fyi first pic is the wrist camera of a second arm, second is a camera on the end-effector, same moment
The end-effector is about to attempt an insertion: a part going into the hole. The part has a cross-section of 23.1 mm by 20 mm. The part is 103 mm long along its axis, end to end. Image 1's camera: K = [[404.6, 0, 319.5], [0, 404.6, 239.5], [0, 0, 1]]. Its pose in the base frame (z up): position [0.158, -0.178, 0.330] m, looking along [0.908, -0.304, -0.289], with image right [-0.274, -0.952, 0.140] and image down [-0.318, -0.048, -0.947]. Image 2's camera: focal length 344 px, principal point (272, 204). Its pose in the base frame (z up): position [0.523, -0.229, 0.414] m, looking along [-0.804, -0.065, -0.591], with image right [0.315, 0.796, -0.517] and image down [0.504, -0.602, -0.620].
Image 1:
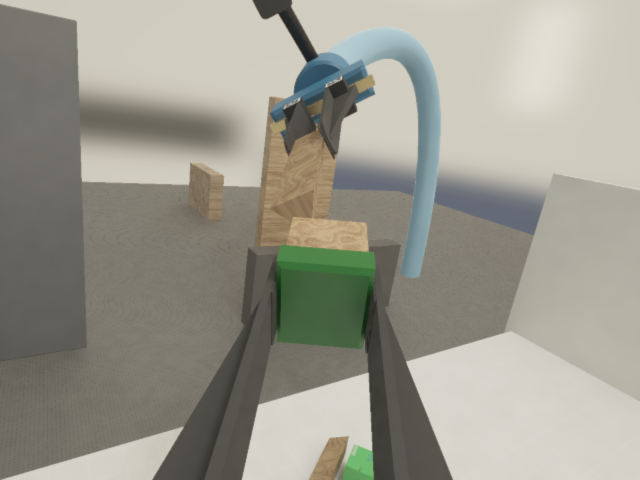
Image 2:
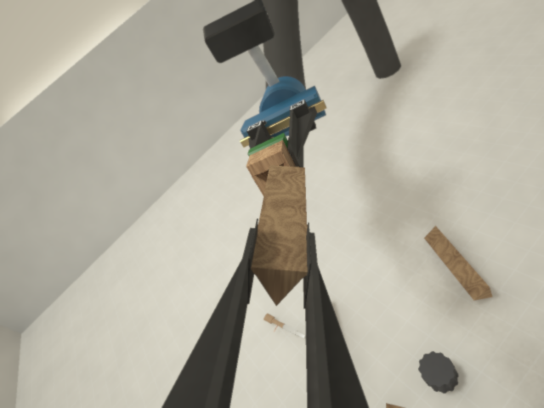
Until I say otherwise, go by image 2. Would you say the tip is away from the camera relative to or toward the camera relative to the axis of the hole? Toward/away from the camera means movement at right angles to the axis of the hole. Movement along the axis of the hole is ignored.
Toward
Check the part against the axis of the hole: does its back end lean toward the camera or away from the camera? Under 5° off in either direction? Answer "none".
none
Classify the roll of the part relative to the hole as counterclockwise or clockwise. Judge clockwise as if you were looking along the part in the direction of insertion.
Clockwise
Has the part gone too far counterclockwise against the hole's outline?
No
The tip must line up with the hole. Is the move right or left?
Left
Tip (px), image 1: (298, 211)
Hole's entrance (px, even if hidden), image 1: (326, 254)
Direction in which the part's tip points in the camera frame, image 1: [-0.06, 0.51, -0.86]
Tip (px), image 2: (286, 175)
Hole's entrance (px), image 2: (273, 177)
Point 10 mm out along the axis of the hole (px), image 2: (272, 183)
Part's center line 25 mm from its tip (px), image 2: (285, 193)
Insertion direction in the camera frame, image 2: [0.07, -0.49, 0.87]
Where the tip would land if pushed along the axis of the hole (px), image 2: (287, 161)
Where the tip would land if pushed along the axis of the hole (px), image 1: (292, 237)
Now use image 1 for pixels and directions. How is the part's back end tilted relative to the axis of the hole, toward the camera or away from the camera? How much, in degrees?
0.2° toward
